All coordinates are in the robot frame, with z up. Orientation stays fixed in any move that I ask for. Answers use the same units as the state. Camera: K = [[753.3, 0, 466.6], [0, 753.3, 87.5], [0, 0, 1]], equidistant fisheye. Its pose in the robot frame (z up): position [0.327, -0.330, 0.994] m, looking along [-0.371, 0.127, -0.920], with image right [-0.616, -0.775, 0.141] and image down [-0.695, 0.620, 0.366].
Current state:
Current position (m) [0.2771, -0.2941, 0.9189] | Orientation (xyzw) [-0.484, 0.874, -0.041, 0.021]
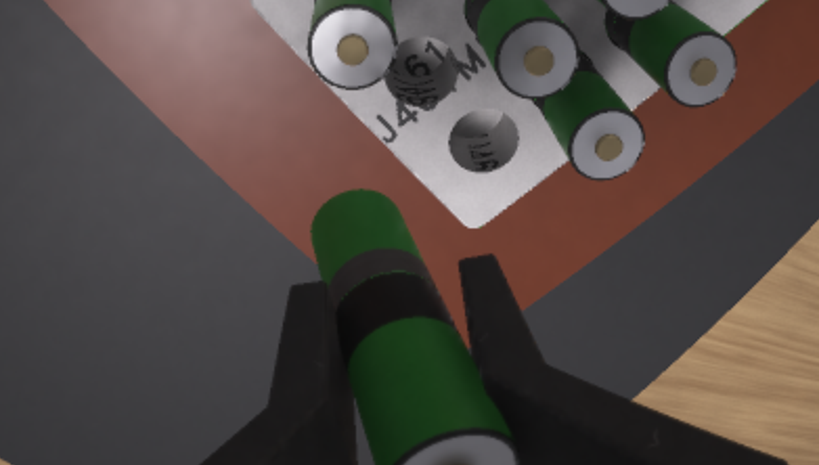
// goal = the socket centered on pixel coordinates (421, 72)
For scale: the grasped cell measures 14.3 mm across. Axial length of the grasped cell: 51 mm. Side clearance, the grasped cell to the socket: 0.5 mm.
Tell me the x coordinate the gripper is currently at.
0.2771 m

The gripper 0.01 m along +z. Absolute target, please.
[0.2771, -0.2941, 0.9289]
